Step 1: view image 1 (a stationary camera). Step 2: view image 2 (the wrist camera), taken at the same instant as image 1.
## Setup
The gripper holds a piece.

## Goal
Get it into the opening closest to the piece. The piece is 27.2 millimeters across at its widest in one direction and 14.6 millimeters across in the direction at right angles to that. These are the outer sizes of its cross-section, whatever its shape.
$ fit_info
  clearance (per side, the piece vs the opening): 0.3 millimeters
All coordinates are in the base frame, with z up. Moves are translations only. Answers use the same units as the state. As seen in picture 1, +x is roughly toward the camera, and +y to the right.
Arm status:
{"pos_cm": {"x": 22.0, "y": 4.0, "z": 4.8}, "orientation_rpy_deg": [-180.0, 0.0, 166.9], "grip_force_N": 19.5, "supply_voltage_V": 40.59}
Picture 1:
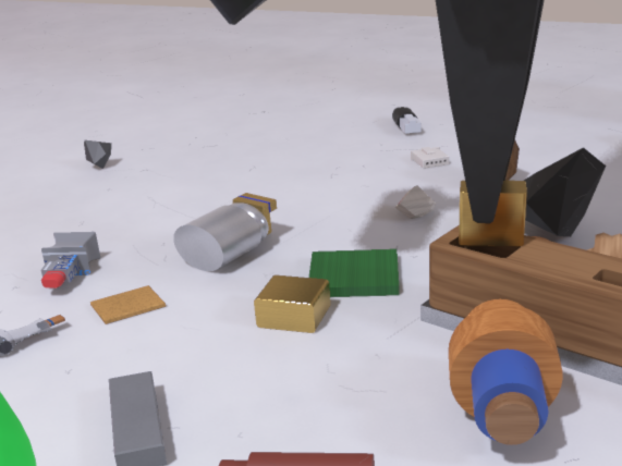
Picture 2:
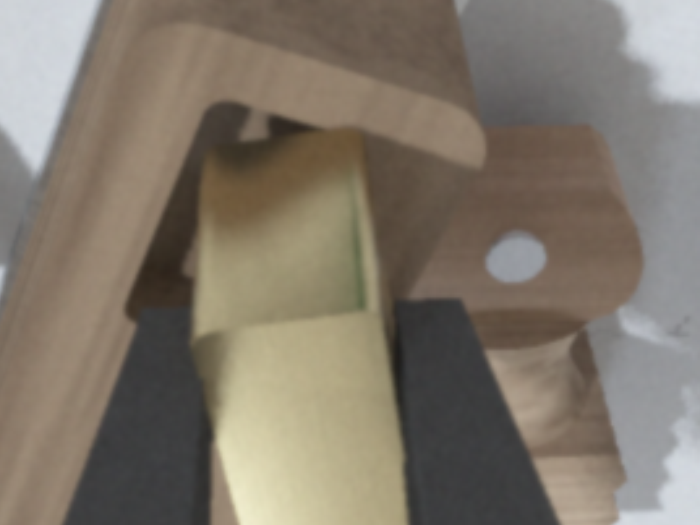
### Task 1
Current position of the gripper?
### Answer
{"x": 22.0, "y": 4.0, "z": 4.8}
